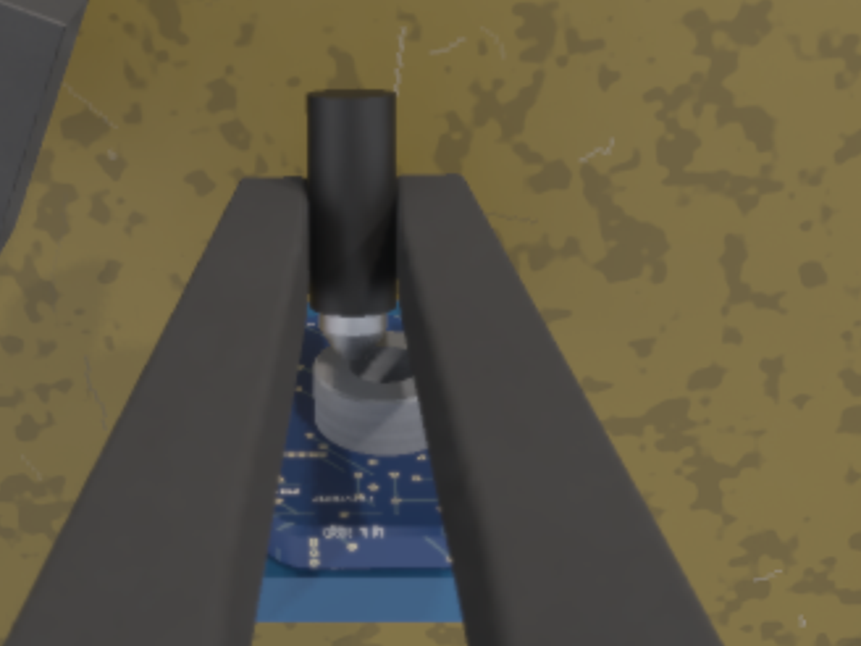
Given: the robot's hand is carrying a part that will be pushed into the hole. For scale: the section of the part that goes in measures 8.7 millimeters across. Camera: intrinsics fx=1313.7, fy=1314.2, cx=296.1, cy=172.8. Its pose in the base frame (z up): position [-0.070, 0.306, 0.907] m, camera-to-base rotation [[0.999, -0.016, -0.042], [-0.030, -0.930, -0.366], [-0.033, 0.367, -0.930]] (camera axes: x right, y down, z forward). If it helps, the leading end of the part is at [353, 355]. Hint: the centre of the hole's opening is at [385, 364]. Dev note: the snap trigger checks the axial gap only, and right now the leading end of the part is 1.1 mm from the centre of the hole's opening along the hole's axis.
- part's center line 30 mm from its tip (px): [351, 120]
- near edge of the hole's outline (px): [385, 382]
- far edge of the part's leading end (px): [353, 350]
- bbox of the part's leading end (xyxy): [337, 350, 368, 360]
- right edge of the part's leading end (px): [369, 355]
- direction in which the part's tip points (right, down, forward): [0.02, 0.99, 0.17]
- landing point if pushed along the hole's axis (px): [353, 362]
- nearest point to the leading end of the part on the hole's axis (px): [385, 356]
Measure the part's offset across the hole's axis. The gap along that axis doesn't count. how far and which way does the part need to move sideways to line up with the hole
4.0 mm right
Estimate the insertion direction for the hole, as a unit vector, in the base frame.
[0.00, -1.00, 0.00]
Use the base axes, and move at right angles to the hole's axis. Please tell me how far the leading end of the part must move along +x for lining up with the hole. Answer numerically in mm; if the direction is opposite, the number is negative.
+4.0
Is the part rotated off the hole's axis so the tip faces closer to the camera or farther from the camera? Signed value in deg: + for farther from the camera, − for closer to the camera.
-12
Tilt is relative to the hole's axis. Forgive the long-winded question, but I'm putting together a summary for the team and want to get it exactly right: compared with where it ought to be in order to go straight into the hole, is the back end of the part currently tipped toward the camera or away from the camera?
Away
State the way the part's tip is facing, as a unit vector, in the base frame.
[-0.01, -0.98, 0.20]
